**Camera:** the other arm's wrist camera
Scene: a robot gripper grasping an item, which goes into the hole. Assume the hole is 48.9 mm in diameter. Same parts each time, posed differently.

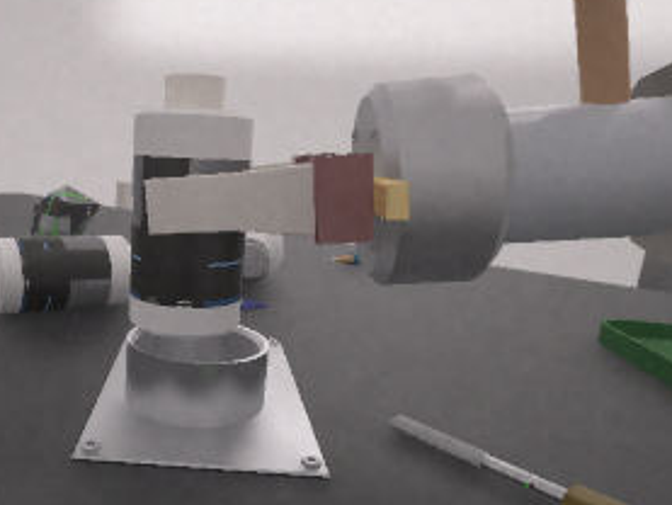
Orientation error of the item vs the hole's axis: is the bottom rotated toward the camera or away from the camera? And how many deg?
0°
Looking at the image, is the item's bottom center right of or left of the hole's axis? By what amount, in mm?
6 mm left
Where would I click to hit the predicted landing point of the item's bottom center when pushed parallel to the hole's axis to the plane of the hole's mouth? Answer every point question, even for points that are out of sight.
[183, 333]

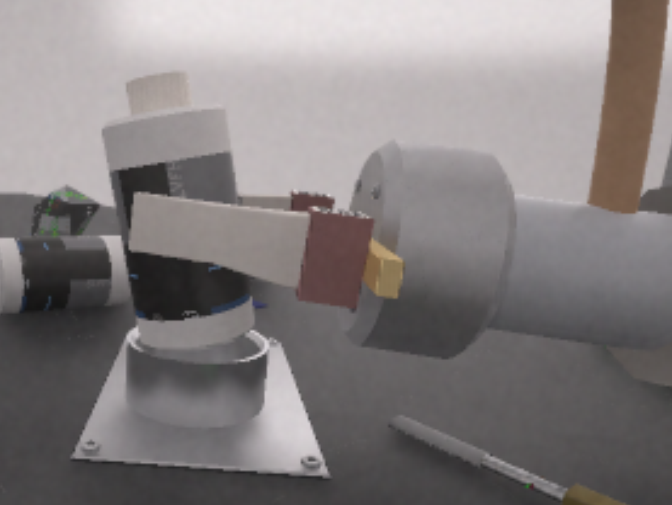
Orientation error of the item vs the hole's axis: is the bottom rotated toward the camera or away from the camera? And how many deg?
0°
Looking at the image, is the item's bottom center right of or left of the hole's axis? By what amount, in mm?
0 mm
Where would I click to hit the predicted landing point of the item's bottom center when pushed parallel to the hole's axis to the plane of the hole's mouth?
[197, 344]
